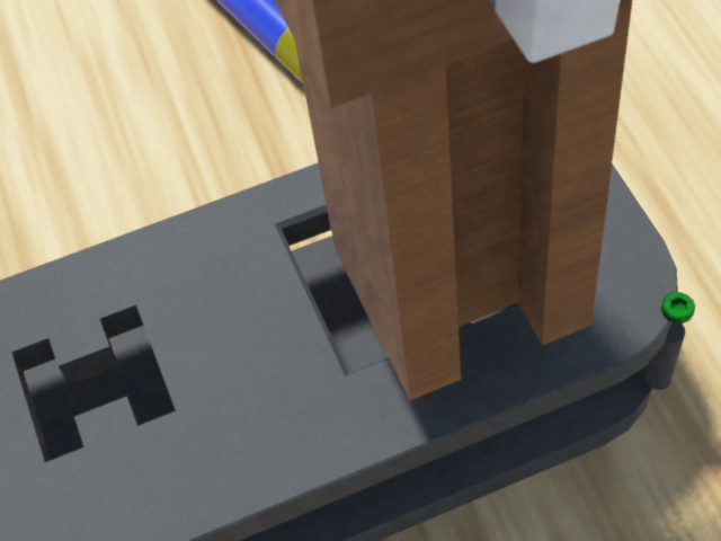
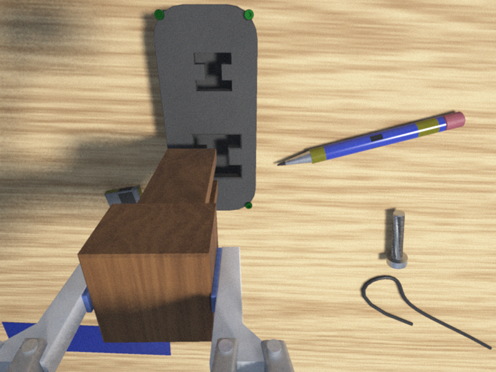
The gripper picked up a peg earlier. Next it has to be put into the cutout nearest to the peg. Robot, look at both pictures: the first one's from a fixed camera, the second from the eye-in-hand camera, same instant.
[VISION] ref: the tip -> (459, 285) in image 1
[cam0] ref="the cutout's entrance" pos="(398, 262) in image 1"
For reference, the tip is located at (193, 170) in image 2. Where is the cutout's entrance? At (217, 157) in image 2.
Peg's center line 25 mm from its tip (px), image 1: (455, 200)
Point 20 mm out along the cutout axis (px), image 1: (393, 199)
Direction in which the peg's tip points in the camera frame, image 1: [0.09, 0.54, 0.84]
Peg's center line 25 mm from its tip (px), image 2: (188, 187)
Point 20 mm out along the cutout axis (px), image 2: (215, 169)
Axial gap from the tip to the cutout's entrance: 12.0 mm
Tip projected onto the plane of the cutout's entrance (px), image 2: (195, 163)
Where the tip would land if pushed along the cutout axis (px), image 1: (459, 320)
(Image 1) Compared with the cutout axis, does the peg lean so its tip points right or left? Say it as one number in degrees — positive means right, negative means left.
1
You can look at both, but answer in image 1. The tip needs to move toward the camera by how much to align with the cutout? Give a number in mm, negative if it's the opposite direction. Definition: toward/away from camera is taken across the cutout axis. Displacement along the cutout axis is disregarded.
-13.0
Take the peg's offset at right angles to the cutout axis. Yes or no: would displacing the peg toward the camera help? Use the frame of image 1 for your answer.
No
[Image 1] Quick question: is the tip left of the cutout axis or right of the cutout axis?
Right
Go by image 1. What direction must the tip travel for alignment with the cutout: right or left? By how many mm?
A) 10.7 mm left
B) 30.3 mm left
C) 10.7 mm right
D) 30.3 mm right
A
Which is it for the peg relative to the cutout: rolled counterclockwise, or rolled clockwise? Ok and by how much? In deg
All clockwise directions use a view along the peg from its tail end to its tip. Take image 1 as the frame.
0°
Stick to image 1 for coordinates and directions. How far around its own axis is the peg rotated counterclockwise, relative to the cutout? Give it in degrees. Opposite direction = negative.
0
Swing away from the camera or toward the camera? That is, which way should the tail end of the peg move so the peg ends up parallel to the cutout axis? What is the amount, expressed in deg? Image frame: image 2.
Away, 1°
